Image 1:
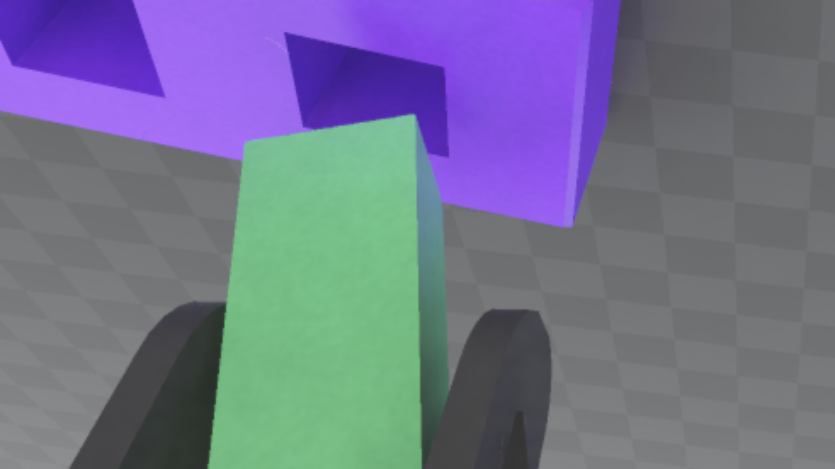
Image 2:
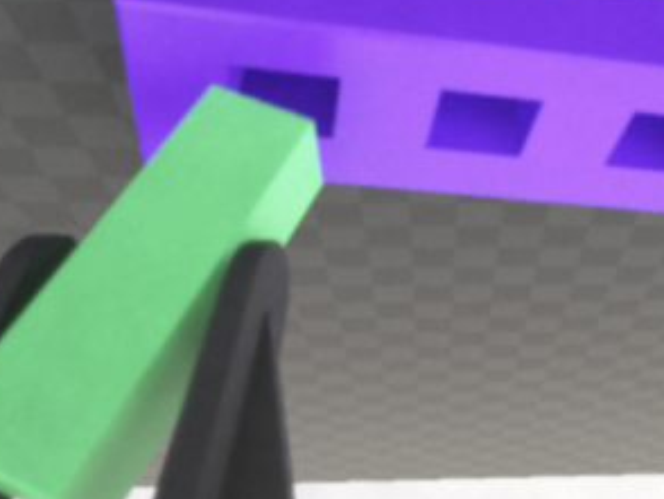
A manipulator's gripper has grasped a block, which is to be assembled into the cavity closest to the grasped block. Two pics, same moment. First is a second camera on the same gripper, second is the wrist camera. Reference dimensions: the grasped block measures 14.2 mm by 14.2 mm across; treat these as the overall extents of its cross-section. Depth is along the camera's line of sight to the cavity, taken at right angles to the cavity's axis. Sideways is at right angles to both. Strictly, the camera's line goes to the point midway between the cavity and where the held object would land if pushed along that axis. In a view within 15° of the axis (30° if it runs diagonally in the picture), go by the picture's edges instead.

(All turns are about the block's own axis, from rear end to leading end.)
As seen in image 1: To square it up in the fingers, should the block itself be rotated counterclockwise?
Yes

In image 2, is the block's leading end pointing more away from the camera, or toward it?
Away
